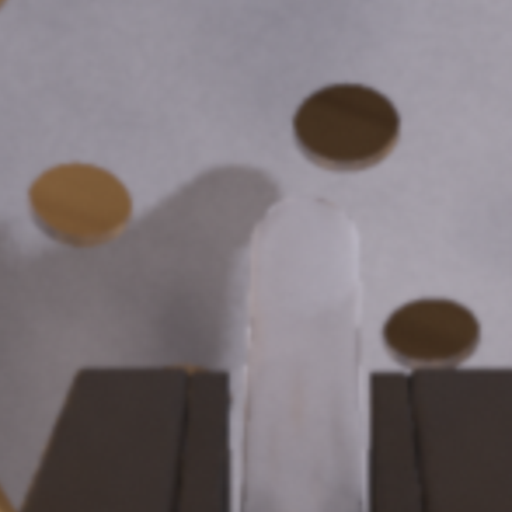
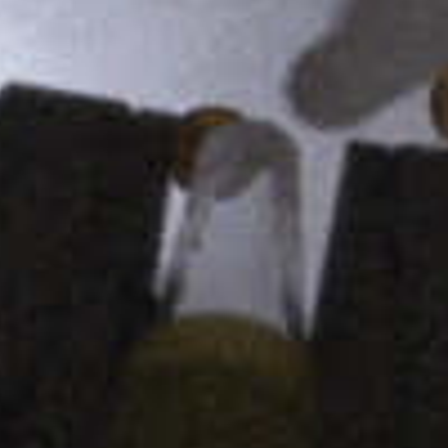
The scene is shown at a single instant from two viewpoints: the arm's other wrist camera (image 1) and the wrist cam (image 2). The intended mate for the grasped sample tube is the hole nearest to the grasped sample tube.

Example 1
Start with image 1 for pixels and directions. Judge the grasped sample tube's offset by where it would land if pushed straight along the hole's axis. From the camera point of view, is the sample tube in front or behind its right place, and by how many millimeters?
Behind, 2.4 mm
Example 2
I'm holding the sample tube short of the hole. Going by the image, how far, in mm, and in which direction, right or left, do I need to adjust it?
3.3 mm, right
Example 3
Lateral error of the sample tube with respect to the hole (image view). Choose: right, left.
Left
